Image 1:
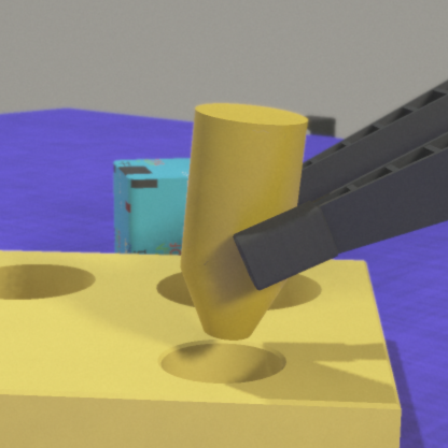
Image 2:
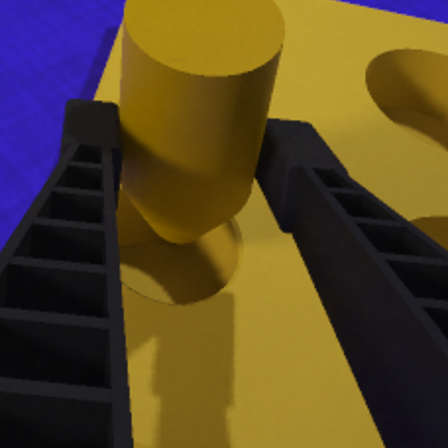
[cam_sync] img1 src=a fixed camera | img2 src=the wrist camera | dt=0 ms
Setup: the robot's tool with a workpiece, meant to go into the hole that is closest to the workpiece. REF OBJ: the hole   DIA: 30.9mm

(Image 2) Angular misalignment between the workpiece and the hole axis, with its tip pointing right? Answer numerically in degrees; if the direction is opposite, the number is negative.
+3

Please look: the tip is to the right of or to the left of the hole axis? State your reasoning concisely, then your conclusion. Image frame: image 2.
Tip at (177, 216), hole at (168, 233)
Gap along the axis ≈ 7.4 mm
Pushed straight in, it lands at (172, 239)
Its miss has a component of 5.7 px right
Scale that way ≈ 4.73 px/mm
Offset = 5.7 / 4.73 = 1.2 mm
Answer: Right

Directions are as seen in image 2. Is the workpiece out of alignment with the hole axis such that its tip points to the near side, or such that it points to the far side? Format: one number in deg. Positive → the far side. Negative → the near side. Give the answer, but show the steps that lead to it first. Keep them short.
If it were straight, the workpiece would be seen about 40° from end-on
It's seen about 34° from end-on
Its upper end leans 40 - 34 = 6° to the near side, so its tip points to the far side
Answer: +6
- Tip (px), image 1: (227, 331)
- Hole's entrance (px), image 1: (222, 360)
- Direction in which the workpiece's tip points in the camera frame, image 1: [-0.10, 0.95, 0.28]
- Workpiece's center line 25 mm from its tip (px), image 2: (187, 137)
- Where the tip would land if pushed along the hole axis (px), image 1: (227, 358)

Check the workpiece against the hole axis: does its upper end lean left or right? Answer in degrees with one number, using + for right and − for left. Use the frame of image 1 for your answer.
+5

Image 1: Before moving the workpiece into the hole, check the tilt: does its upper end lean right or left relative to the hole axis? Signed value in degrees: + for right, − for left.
+5

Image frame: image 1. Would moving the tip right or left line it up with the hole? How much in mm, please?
Left, 1.3 mm
